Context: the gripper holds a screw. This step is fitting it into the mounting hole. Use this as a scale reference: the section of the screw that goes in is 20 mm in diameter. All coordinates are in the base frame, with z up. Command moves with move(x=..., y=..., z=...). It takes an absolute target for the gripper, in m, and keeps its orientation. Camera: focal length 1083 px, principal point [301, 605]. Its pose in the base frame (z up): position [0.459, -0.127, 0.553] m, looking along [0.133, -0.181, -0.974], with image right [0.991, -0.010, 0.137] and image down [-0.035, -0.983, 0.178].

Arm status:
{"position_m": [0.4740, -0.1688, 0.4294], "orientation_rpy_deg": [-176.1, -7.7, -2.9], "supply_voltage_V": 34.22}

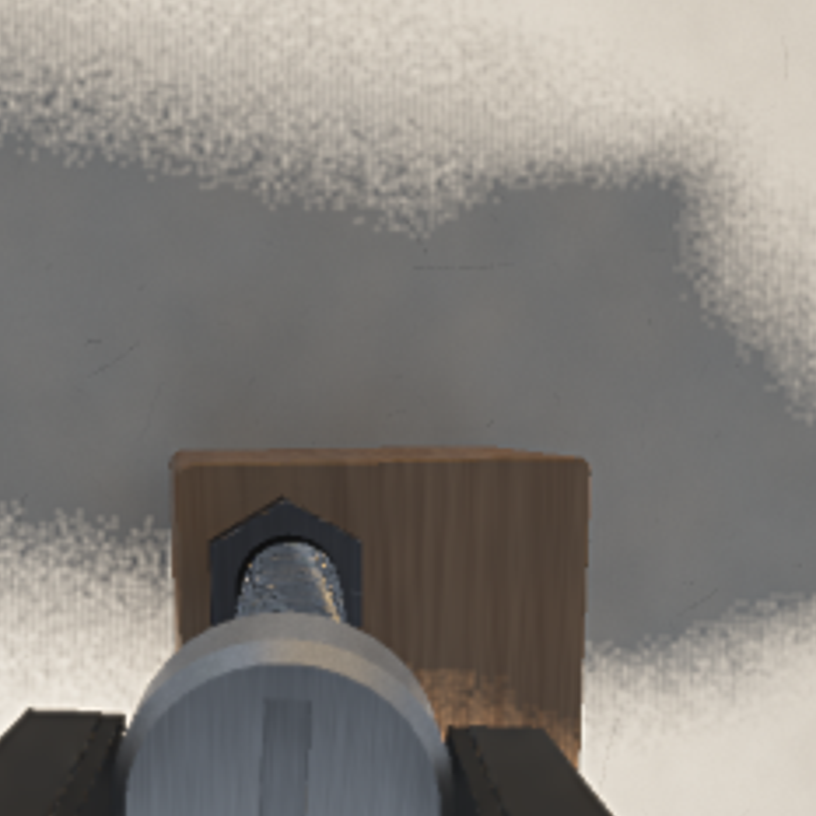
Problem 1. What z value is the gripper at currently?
0.4294
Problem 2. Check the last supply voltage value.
34.22 V
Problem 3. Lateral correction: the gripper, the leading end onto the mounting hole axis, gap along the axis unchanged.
move(x=0.4736, y=-0.1688, z=0.4294)
